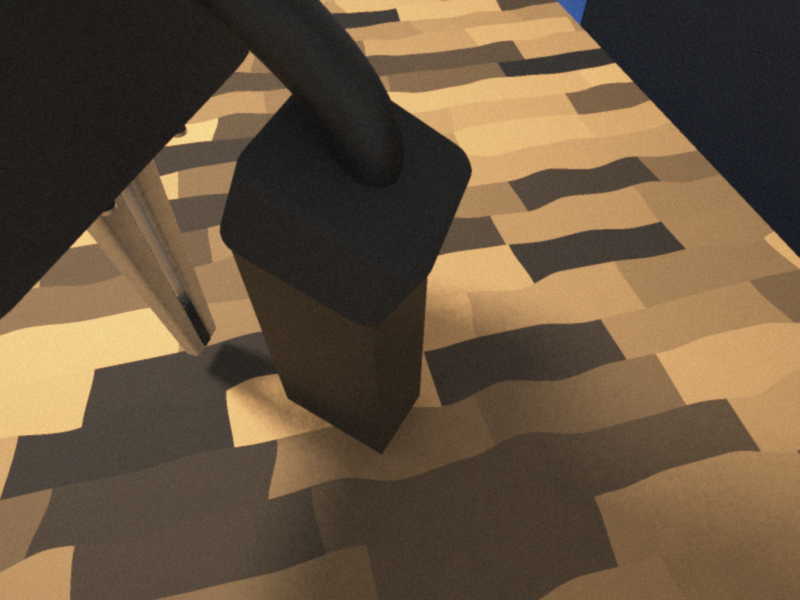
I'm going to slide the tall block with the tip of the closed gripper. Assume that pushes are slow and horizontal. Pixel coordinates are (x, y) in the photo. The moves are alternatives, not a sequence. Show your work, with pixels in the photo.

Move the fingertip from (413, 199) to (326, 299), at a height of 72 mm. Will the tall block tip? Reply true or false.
Center of mass: (344, 334)
The push is 72 mm up, and the edge of the base is 15 mm past the center of mass.
Tipping takes table friction over about 0.2, and most tables have more.
Answer: true

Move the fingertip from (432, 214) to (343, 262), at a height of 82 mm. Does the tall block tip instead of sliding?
Center of mass: (344, 334)
The push is 82 mm up, and the edge of the base is 17 mm past the center of mass.
Tipping takes table friction over about 0.2, and most tables have more.
Answer: Yes
